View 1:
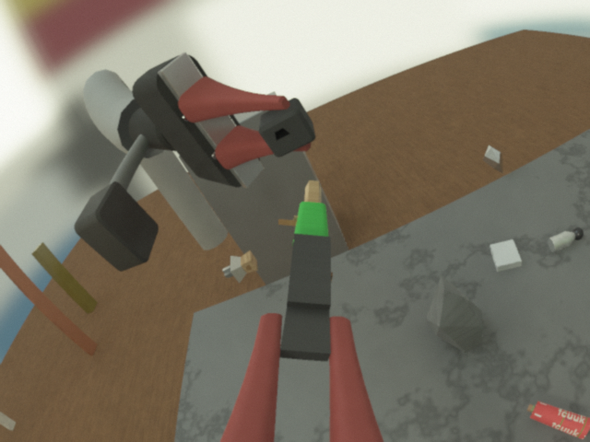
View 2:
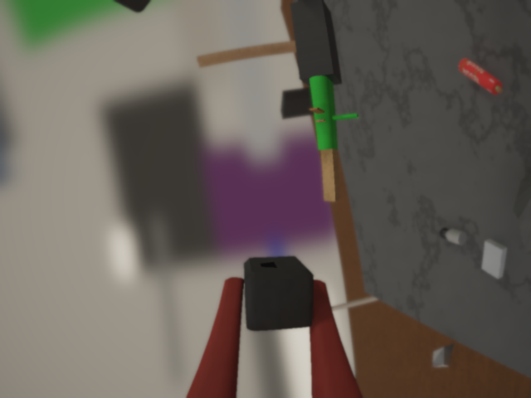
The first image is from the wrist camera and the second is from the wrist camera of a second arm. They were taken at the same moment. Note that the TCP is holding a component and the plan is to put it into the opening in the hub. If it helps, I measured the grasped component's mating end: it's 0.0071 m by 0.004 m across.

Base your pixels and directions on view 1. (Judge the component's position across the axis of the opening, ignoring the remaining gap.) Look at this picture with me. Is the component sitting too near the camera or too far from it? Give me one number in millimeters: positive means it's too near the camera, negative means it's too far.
-17 mm
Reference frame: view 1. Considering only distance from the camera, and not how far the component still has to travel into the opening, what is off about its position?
It is too far from the camera
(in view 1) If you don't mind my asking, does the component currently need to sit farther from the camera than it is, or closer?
closer
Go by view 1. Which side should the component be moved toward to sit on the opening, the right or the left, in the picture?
left
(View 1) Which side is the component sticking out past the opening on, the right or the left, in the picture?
right
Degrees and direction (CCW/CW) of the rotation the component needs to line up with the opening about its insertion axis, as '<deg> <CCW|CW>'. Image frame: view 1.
33 CCW
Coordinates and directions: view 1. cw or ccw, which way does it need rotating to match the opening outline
ccw
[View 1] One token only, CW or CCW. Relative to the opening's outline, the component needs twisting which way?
CCW
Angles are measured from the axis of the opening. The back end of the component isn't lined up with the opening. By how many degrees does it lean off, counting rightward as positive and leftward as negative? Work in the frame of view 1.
-6°
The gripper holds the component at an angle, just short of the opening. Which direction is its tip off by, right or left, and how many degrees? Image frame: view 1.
Right, 6 degrees
